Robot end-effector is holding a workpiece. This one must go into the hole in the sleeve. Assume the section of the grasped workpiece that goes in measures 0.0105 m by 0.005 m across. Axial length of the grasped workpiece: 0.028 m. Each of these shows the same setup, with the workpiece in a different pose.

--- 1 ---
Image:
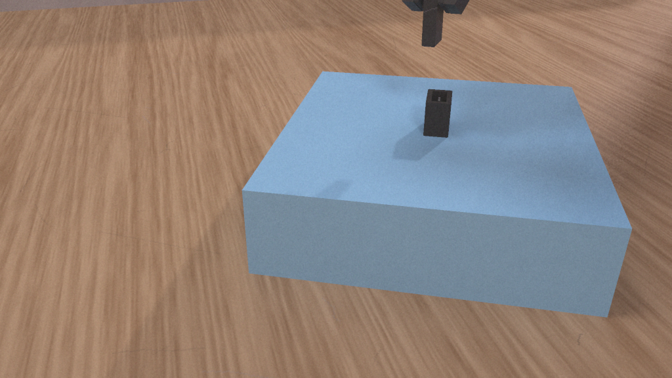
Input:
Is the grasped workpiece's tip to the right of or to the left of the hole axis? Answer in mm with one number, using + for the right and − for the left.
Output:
-5
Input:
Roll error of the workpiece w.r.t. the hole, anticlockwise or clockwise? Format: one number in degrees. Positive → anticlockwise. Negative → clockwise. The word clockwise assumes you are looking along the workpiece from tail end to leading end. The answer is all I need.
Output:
-11
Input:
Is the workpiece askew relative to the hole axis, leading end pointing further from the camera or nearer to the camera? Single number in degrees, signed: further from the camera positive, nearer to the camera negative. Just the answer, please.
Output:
0
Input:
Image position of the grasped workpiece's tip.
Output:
(431, 43)
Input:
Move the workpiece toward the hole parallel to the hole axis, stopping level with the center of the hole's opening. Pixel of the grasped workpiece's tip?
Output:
(427, 94)

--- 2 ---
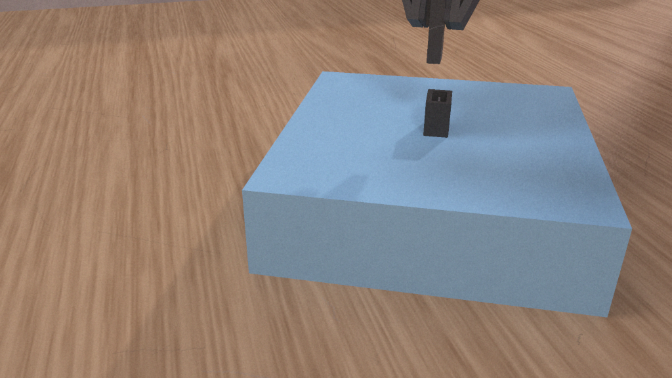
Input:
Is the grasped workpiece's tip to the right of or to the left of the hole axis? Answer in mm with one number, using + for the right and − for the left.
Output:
-3
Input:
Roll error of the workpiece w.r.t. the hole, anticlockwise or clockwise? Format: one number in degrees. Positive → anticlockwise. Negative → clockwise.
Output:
-2
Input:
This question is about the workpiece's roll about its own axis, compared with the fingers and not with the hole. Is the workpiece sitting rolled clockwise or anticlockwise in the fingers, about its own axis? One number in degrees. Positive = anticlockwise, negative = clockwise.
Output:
3
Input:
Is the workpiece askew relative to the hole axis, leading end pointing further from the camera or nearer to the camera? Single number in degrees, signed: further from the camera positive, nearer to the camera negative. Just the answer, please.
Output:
0
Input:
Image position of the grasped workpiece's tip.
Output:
(434, 59)
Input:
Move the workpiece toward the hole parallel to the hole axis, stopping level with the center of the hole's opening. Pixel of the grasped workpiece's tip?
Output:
(431, 97)

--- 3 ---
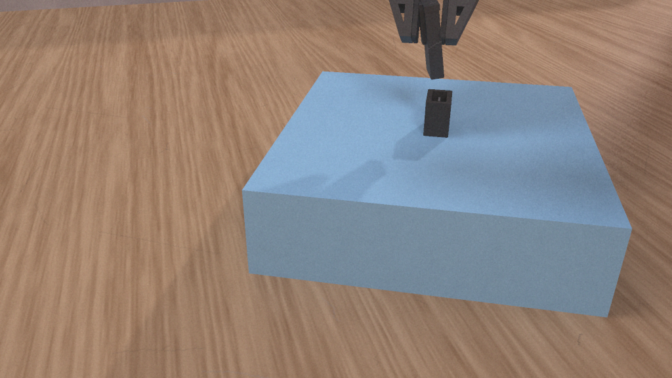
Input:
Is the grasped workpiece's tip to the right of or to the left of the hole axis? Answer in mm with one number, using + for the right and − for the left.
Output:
-2
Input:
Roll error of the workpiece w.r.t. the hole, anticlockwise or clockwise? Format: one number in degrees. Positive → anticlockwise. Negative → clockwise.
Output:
13
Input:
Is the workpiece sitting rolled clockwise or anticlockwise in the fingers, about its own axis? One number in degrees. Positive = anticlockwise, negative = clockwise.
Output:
13
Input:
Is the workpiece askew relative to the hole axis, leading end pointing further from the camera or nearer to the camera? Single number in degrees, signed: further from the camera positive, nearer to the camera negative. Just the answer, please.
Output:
5
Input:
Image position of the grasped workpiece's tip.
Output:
(435, 73)
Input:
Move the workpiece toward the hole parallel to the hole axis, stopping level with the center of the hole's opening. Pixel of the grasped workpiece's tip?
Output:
(433, 95)
